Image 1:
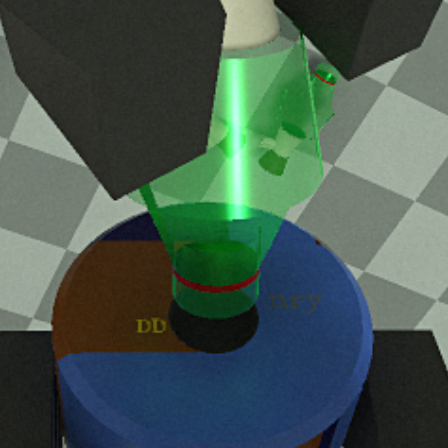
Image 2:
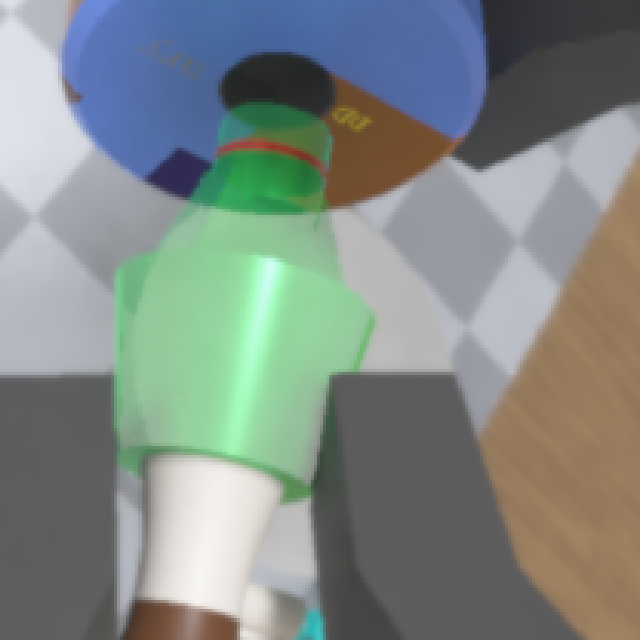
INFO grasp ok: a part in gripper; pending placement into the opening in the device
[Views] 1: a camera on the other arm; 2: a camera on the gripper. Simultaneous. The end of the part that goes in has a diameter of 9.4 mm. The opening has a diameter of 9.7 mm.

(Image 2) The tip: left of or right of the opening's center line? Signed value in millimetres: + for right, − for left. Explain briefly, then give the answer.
Tip at (277, 127), opening at (278, 92)
Gap along the axis ≈ 4.0 mm
Pushed straight in, it lands at (278, 92)
Its miss has a component of 0.1 px left
Scale that way ≈ 11.71 px/mm
Offset = 0.1 / 11.71 = 0.0 mm
Final answer: 0.0

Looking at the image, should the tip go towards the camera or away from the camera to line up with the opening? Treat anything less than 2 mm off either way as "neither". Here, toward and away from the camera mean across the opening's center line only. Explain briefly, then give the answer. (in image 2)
Image 2: tip at (277, 127), opening at (278, 92)
Image 1: tip at (215, 294), opening at (213, 316)
Let g be the gap along the axis, d the offset away from image 2's camera, and s the offset to the right in image 2
s ≈ 0.0 mm
In image 2 it looks 3.0 mm out along the axis: 0.74 g + 0.67 d = 3.0
In image 1 it looks 0.0 mm across the axis (right is positive): -0.7 d - 0.71 s = 0.0
Solving: g = 4.1 mm, d = 0.0 mm
Final answer: neither

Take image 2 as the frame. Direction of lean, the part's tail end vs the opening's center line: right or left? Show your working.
Tip at (277, 127)
30 mm back along its center line: (213, 469)
If it were straight, that would be at (271, 436)
The difference has a component of 58.9 px left
At about 13.11 px/mm, that's 58.9 / 13.11 = 4.5 mm
Its tail end leans asin(4.5 / 30) = 9° that way, so its tip points right
Final answer: left

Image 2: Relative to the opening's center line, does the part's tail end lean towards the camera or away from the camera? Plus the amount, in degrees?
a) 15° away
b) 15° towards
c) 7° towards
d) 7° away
a

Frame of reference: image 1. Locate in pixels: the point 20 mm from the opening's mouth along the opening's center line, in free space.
(226, 193)

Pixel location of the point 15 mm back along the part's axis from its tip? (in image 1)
(217, 173)

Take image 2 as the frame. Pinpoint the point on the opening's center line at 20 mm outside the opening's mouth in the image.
(275, 282)

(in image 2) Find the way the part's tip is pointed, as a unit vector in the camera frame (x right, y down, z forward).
[0.20, -0.96, 0.22]

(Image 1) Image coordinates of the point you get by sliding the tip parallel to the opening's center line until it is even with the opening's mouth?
(213, 316)

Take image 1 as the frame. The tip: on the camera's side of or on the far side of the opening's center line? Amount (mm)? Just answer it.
0.0 mm
